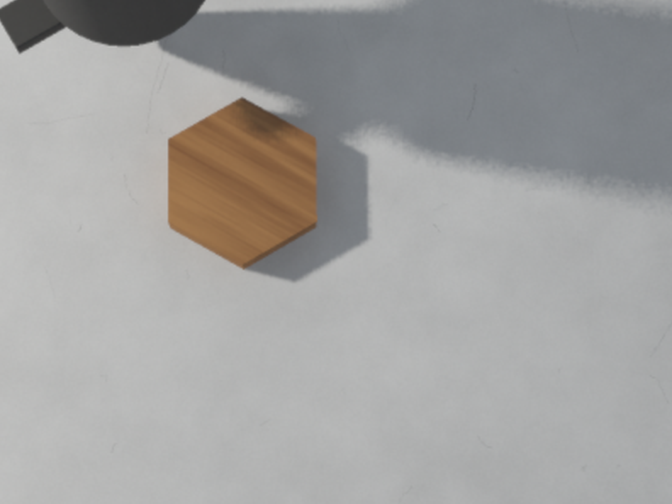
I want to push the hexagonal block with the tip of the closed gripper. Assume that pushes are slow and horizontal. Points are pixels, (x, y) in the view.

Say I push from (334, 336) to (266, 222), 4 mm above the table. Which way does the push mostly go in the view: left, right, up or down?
up

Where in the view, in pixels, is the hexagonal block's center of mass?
(242, 183)

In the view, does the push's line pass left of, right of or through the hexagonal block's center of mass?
Through it

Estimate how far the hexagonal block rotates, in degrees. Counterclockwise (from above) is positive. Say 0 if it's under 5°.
0
